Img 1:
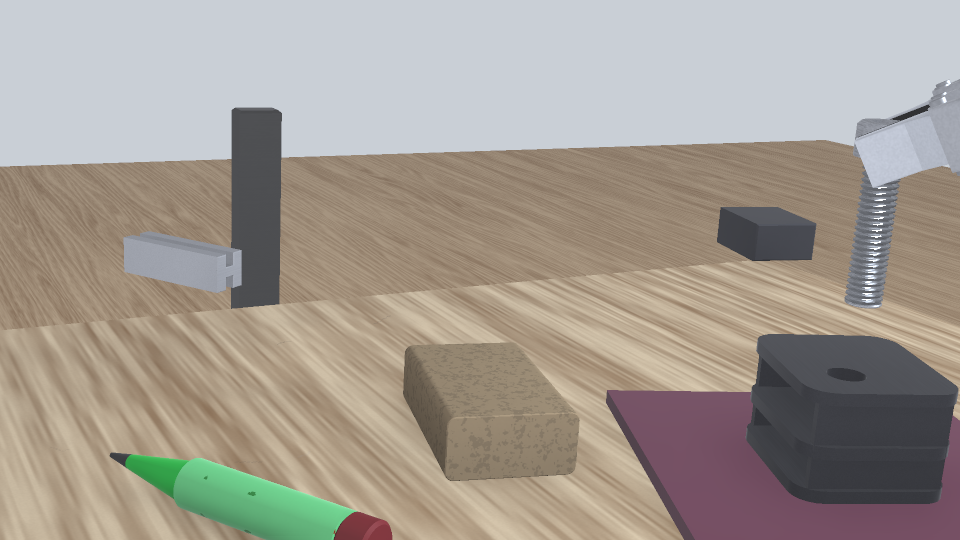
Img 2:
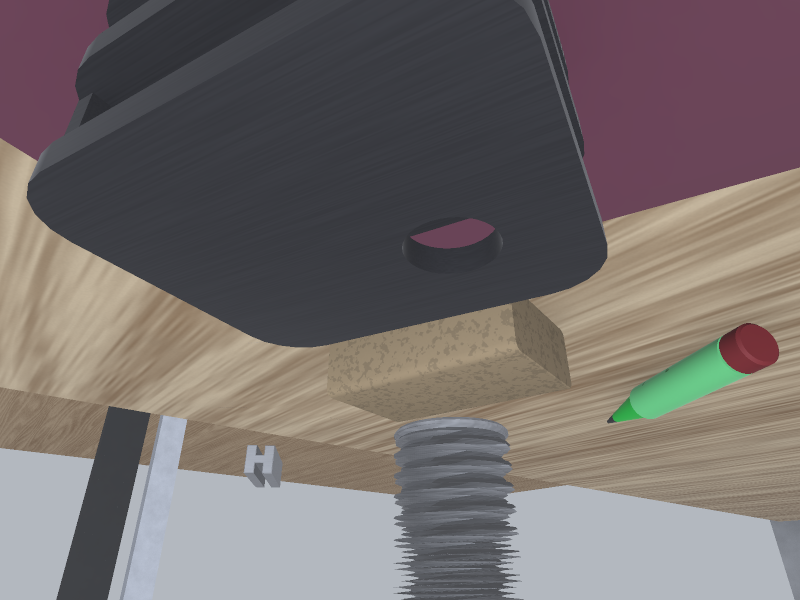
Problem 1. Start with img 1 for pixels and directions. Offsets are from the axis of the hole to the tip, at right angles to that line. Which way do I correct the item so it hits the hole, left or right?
left
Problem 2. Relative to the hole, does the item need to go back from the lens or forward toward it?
Forward toward the lens, 1 mm.
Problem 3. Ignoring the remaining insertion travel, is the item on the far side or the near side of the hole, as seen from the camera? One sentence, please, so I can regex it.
It is on the far side.
